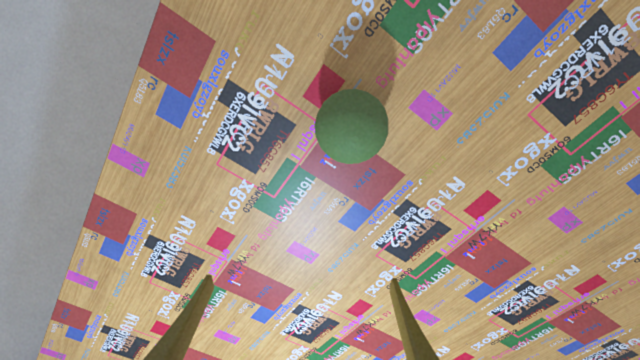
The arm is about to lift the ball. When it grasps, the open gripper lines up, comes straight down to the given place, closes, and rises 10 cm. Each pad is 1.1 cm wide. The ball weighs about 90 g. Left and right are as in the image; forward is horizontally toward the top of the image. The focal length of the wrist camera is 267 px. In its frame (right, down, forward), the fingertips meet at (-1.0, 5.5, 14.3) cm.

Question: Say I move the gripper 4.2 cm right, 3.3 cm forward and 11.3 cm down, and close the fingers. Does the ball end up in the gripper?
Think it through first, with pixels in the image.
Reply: Open fingertips: (303, 147) and (415, 148)
Their height above the table: 5.5 cm
Way in: clear.
The fingers overlap it by 1.0 cm from their tips.
They meet a corner or a slope.
That's too steep for friction to hold.
Answer: No.

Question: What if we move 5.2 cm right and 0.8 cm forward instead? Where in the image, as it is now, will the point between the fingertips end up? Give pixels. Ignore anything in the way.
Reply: (401, 273)

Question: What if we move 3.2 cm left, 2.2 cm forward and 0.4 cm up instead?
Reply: (233, 256)

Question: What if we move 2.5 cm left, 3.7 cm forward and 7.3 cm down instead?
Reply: (272, 162)

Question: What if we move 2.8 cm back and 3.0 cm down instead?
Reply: (306, 275)

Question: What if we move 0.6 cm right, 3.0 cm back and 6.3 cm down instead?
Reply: (316, 244)

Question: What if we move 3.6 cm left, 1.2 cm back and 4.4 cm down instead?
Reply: (254, 243)

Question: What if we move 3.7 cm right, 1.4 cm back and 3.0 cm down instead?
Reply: (361, 261)
